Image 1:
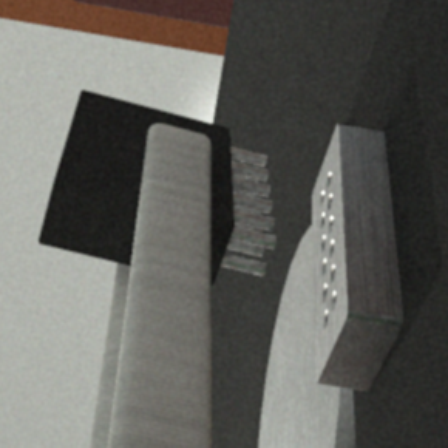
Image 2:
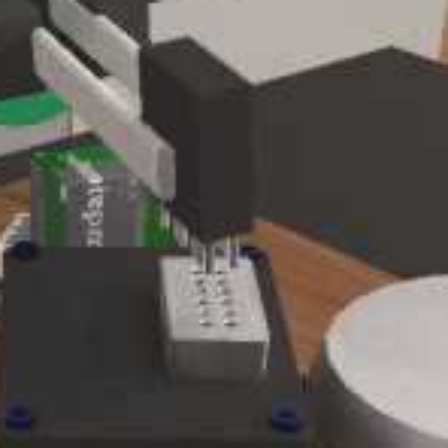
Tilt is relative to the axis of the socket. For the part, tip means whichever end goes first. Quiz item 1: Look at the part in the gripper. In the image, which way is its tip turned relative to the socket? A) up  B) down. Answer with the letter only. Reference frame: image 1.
B
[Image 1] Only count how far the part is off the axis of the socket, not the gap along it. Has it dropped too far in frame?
No
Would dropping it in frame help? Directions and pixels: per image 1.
Yes
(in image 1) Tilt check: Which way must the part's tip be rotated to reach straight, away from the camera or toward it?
The tip must be rotated 4° toward the camera.
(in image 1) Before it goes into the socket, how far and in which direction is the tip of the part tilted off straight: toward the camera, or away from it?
4° away from the camera
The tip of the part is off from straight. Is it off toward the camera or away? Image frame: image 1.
away
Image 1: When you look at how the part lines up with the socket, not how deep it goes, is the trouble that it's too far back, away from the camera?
No
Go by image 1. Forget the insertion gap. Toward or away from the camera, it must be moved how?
Away from the camera
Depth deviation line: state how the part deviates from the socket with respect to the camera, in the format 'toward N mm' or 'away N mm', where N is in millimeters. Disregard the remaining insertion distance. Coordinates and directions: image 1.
toward 2 mm
